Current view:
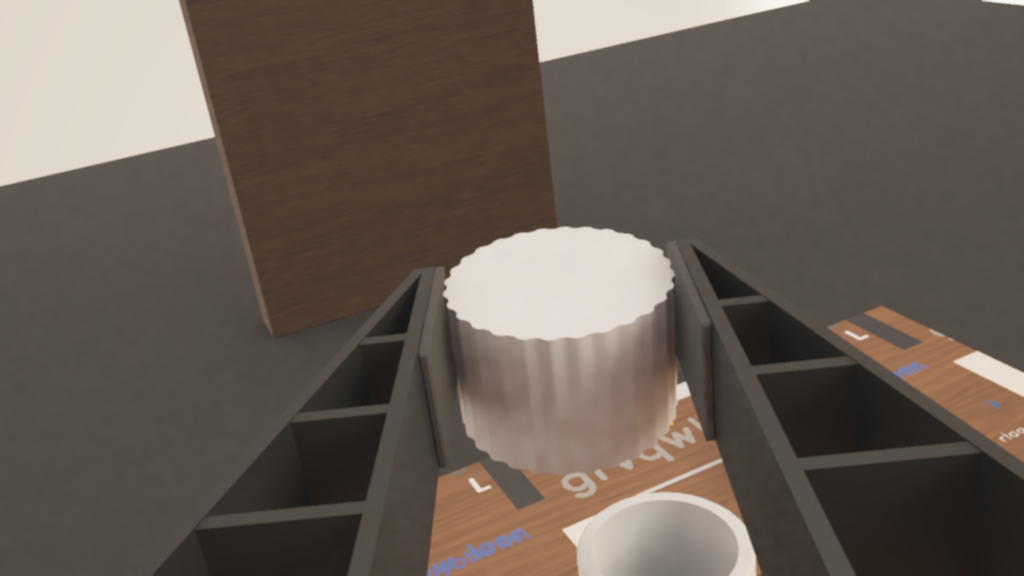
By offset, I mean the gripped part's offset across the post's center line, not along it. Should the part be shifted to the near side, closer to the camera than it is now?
Yes
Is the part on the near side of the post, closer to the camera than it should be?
No
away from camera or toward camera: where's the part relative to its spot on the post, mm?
away from camera, 4.2 mm
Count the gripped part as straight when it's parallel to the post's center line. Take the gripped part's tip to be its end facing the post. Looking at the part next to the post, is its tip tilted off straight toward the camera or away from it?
Its tip is tilted off away from the camera.
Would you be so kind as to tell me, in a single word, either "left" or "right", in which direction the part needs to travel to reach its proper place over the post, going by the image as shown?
right
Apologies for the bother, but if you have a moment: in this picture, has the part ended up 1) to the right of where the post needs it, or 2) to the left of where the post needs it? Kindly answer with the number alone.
2
